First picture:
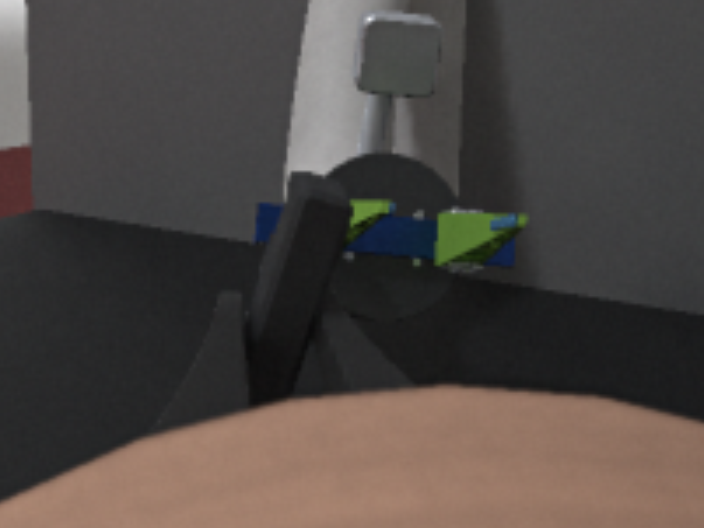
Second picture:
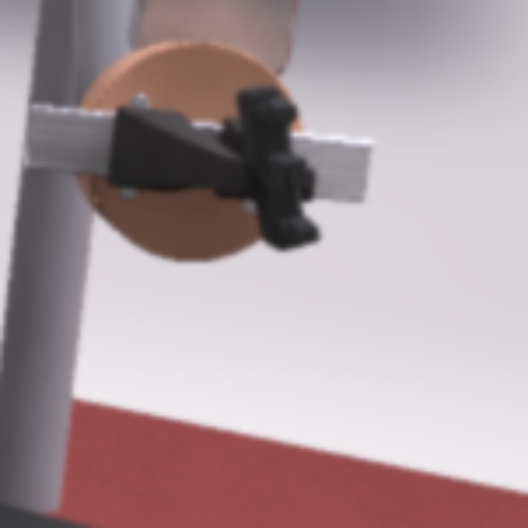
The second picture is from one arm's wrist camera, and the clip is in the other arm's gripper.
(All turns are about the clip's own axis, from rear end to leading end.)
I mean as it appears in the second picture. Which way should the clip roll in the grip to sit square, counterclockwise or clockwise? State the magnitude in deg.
18° clockwise
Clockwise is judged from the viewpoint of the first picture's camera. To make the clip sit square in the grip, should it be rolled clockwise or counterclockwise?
Counterclockwise
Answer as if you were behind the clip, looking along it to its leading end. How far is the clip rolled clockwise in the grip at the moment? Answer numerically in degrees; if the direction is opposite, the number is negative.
18
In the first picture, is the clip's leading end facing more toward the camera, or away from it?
Away
